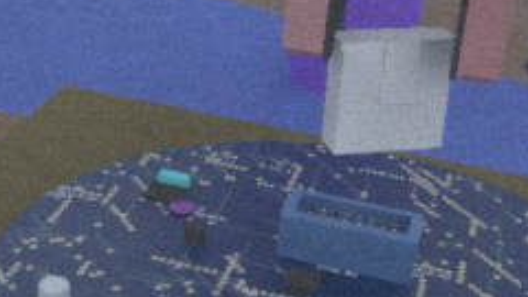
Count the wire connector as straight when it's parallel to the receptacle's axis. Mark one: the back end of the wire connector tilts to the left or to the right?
left
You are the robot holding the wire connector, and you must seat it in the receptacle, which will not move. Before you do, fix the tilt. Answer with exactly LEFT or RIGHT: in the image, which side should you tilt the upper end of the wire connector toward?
RIGHT
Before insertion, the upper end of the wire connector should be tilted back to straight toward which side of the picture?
Right
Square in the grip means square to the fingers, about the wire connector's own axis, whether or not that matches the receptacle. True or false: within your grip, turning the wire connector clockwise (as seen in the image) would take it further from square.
False
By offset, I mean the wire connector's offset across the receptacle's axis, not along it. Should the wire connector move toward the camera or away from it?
toward
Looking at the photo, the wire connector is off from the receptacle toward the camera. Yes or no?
No
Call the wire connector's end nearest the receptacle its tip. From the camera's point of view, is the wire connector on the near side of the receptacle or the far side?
The far side.
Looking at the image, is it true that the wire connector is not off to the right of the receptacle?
No
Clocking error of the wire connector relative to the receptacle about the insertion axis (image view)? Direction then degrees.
CCW 30 deg
